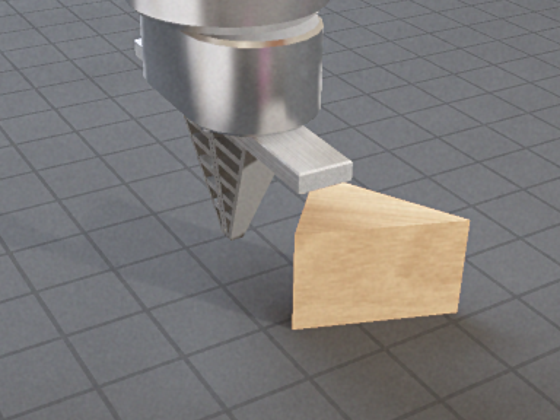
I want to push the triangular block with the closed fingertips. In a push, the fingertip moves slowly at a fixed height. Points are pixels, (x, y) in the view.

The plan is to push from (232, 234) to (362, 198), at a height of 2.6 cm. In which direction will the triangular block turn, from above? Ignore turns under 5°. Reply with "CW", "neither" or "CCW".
CW

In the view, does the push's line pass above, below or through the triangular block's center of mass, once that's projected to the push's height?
Above it
